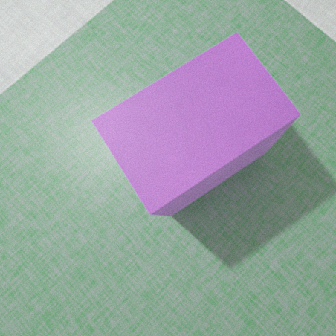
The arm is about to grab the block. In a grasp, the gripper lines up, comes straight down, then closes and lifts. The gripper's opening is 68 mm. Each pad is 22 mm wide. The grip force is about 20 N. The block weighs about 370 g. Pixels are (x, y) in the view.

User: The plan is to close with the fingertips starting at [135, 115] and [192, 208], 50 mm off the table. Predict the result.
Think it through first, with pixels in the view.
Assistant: Way in: clear.
The fingers overlap it by 33 mm from their tips.
Width at the pads: 55 mm
Once gripped, the pads press on it head-on.
Weight: about 370 g
Center of mass: [198, 140], 26 mm horizontally from the middle of where it's gripped
The pads can hold that.
Answer: It's held firmly, and lifts cleanly.
